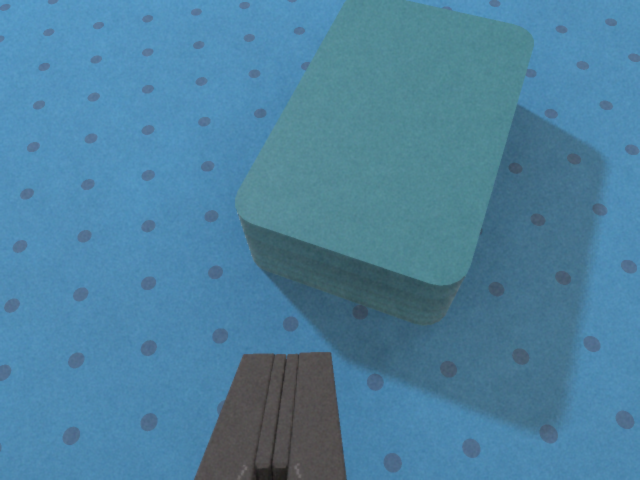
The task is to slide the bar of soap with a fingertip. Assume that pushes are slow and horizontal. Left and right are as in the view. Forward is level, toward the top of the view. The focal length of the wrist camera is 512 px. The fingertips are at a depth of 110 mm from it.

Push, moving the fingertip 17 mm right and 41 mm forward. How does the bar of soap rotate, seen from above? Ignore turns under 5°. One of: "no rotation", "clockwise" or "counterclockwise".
no rotation

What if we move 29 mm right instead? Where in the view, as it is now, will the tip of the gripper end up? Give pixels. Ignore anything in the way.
(426, 382)
